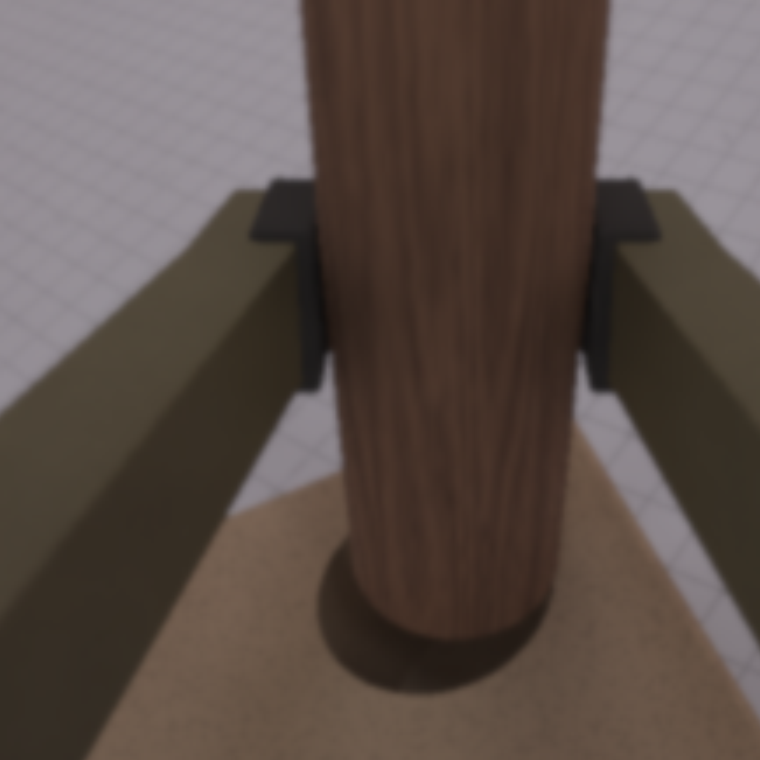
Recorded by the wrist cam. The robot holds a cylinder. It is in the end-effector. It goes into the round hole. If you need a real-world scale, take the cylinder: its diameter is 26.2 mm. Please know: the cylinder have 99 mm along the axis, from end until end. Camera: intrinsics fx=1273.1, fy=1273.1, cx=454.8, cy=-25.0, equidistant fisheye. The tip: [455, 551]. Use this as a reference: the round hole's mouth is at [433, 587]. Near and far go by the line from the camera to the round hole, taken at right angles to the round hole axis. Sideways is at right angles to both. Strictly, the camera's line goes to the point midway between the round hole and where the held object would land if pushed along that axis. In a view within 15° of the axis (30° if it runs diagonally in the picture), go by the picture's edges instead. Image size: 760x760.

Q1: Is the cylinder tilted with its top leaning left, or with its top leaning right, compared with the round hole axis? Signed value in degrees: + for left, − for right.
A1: -13

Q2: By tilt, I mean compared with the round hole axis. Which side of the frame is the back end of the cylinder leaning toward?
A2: Right
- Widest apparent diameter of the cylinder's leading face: 205 px
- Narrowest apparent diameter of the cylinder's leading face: 166 px
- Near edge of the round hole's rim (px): [481, 680]
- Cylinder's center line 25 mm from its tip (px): [455, 433]
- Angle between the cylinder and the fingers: 70°
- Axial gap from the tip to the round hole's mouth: 5 mm
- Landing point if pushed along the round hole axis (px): [464, 571]
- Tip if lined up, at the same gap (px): [423, 569]
